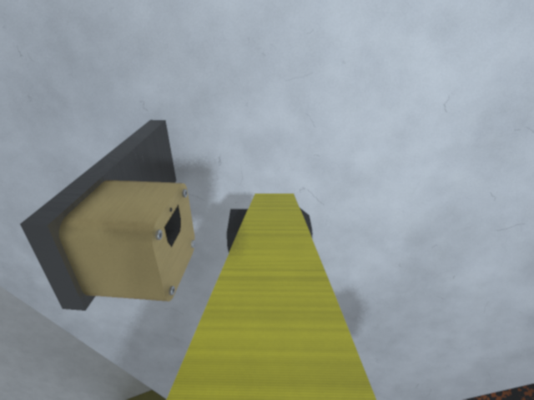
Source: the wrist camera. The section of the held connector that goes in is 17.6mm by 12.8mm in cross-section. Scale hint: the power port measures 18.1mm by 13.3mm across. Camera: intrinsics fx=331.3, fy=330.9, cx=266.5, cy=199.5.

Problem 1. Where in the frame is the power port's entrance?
[173, 227]

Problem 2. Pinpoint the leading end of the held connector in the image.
[229, 232]

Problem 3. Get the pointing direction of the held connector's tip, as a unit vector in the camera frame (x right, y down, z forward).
[-1.00, -0.02, -0.01]

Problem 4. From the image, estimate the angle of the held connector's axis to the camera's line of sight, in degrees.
84°

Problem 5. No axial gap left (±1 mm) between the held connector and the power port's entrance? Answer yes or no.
no

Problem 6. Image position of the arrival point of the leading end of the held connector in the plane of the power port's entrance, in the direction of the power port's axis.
[170, 229]

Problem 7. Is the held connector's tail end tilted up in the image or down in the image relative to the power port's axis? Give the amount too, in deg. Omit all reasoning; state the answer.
up, 2°

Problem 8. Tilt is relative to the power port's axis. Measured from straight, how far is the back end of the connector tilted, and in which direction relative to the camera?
6°, away from the camera

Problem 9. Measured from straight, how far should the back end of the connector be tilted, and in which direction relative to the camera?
6°, toward the camera

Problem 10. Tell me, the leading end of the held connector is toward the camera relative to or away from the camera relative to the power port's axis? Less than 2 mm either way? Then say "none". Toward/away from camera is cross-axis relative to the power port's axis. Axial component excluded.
toward

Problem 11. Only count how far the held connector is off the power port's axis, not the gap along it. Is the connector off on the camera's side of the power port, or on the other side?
the camera's side
